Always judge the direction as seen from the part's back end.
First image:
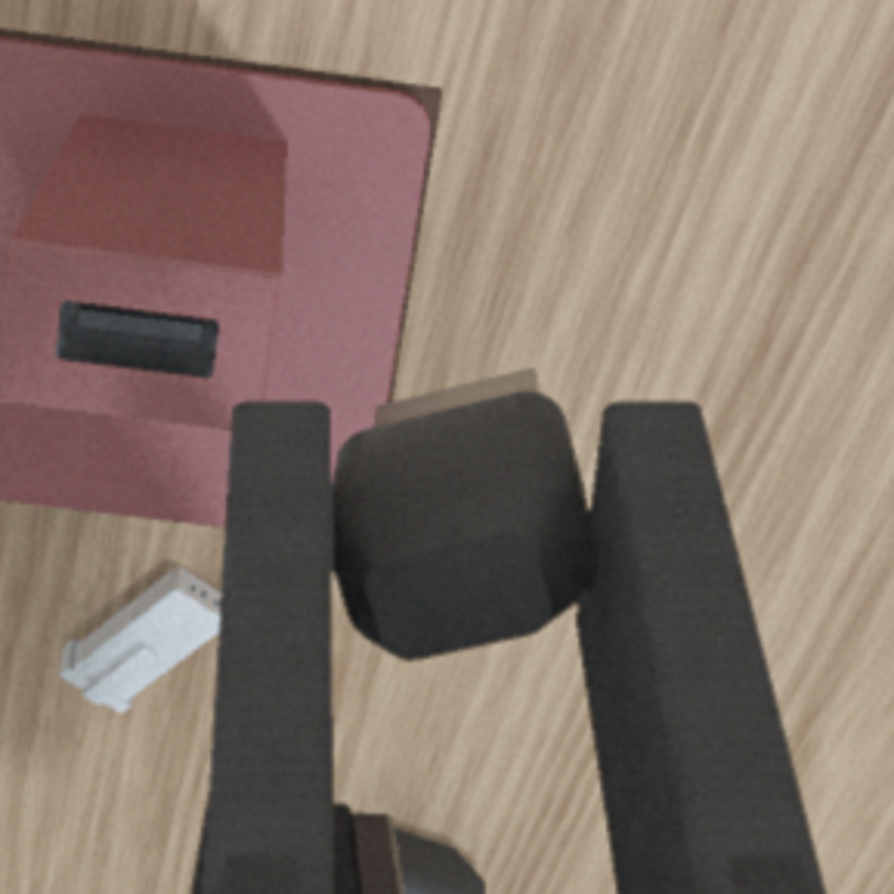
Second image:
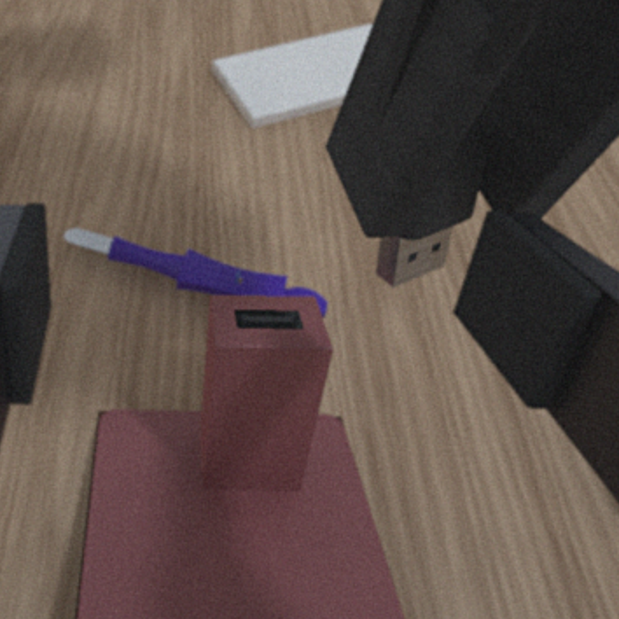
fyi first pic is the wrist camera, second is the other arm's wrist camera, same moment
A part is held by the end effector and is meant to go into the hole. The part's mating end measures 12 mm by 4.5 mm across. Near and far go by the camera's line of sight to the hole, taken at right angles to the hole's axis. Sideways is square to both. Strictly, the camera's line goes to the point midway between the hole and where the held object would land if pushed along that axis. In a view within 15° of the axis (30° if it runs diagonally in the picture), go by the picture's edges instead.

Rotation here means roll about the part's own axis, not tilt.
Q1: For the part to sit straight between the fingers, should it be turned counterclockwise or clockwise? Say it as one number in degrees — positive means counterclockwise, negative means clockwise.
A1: -17

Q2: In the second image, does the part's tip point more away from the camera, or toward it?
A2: Away

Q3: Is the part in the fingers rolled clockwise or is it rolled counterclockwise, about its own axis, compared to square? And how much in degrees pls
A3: 17 degrees counterclockwise
